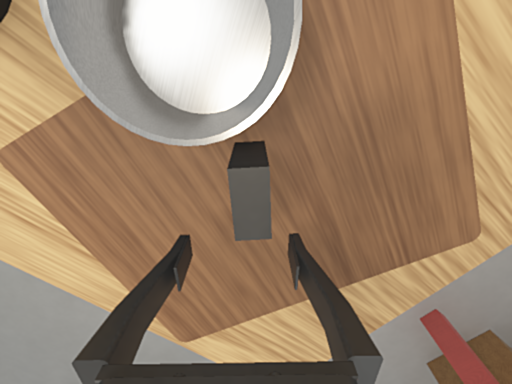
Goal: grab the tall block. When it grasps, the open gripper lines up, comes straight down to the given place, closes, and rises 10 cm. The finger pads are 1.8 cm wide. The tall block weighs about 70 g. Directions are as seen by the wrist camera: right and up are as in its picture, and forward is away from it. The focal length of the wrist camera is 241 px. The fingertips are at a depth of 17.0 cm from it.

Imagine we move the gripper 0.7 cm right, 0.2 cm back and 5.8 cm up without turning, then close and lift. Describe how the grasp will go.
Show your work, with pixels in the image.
Open fingertips: (201, 162) and (299, 161)
Their height above the table: 3.2 cm
Way in: clear.
The fingers overlap it by 3.1 cm from their tips.
Width at the pads: 2.4 cm
Once gripped, the pads press on it head-on.
Weight: about 70 g
Center of mass: (251, 185), 2.0 cm horizontally from the middle of where it's gripped
The pads can hold that.
Answer: It's held firmly, and lifts cleanly.
